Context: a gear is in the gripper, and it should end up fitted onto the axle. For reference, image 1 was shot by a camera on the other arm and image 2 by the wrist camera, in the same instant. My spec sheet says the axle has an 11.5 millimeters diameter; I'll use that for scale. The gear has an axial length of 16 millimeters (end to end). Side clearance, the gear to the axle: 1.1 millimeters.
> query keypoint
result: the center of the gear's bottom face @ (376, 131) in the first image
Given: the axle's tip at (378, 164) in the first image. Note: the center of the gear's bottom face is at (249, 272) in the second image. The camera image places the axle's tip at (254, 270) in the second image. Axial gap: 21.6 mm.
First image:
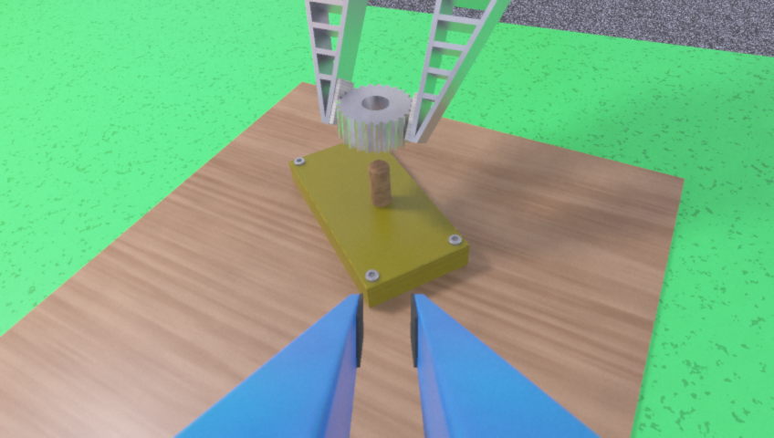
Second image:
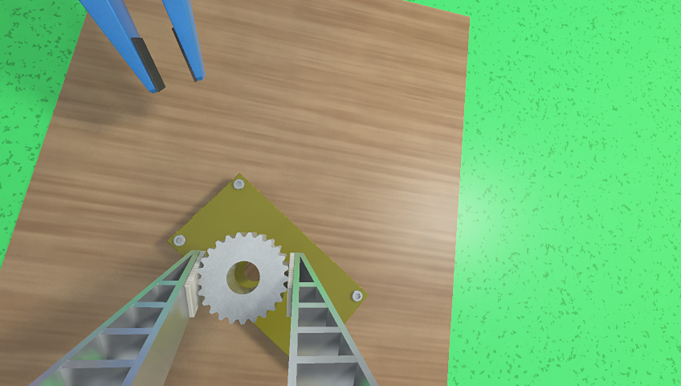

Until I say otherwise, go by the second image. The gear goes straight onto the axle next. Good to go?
Not yet. Tilt the gear's rear end 3° toward the top of the picture, pivoting on its leading end. Then slide it straight on.
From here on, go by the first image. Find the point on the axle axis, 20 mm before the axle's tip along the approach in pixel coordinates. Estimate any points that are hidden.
(376, 133)
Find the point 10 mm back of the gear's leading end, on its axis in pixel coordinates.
(375, 114)
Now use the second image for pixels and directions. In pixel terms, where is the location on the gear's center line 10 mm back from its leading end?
(245, 275)
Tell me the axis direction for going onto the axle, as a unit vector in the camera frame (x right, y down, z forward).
[-0.15, 0.18, 0.97]
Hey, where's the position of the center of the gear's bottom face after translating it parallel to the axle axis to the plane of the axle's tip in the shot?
(254, 269)
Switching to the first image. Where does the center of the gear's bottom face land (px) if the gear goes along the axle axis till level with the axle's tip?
(378, 165)
